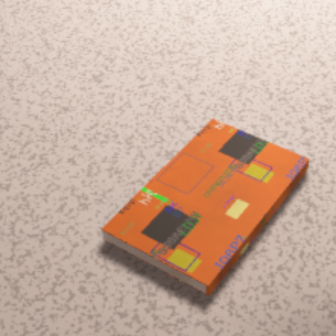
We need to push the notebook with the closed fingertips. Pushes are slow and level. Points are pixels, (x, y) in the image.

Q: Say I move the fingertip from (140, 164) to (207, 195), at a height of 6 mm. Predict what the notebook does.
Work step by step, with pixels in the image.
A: In the image, it goes mostly right.
The center of mass is at (211, 197).
The push's line passes through the center of mass.
Pushing right, through the center of mass, slides it with almost no turn.
Answer: It slides along with almost no turn.
